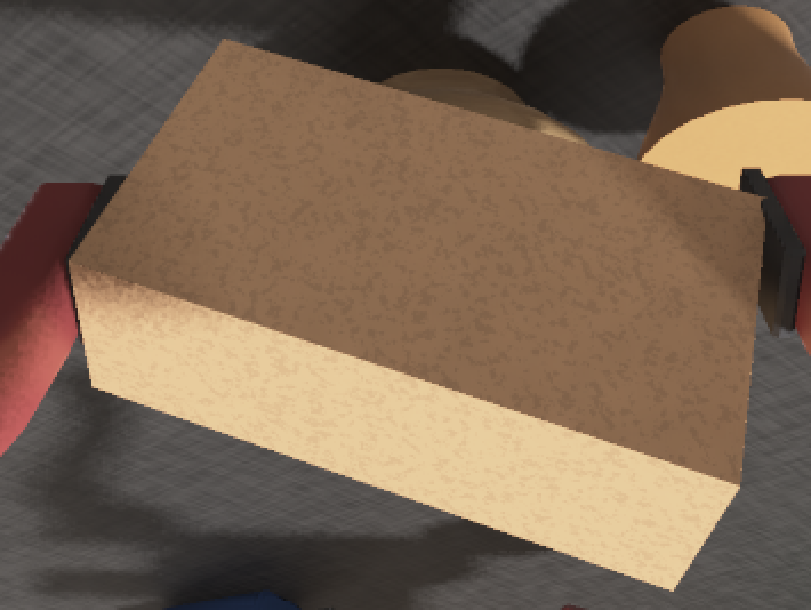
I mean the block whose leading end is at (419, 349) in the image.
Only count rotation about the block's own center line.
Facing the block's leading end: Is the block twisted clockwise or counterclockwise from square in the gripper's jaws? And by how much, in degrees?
17 deg counterclockwise
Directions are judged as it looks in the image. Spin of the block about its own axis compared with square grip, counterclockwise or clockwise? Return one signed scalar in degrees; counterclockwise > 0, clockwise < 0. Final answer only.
-17
